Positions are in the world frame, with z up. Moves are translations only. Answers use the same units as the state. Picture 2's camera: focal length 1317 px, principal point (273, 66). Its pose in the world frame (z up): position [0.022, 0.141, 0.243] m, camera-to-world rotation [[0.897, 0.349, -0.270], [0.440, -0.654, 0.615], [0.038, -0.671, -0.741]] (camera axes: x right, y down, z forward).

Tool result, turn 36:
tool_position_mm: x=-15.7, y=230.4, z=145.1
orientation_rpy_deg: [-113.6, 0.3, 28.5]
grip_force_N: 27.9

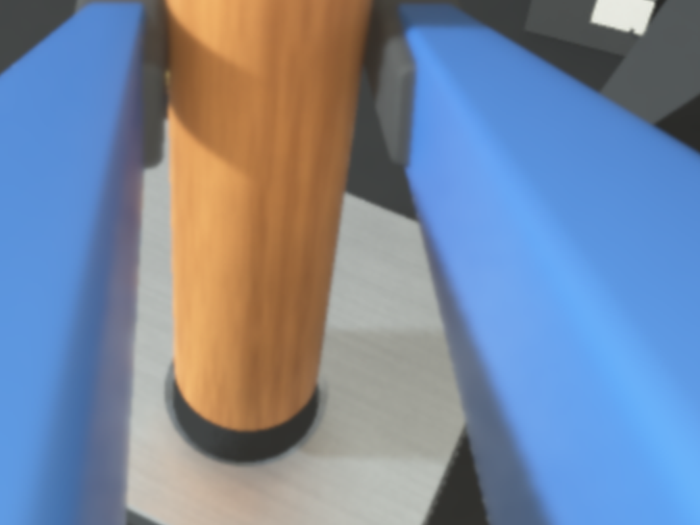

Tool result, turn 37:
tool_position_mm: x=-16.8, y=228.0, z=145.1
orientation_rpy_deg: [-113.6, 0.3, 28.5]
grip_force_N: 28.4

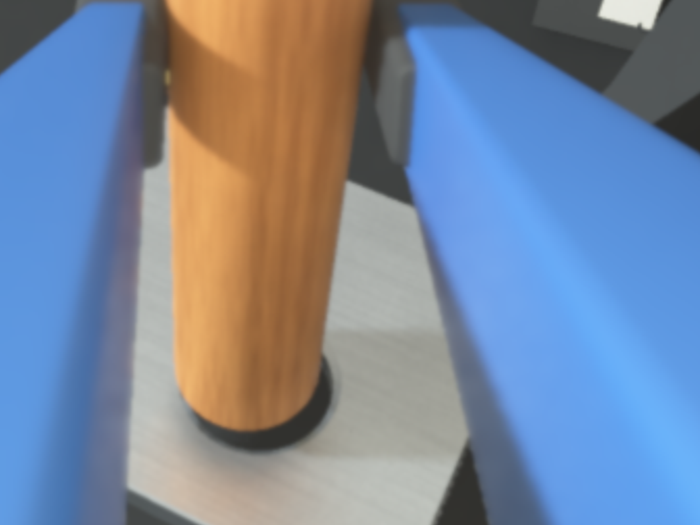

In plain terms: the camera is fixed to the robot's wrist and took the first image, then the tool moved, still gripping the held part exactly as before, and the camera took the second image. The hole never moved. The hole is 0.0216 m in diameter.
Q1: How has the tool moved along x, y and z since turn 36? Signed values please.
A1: x=-1.1, y=-2.4, z=0.0
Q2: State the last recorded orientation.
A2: [-113.6, 0.3, 28.5]
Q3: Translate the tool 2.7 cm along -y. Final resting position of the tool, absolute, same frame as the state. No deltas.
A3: x=-16.8, y=201.0, z=145.1
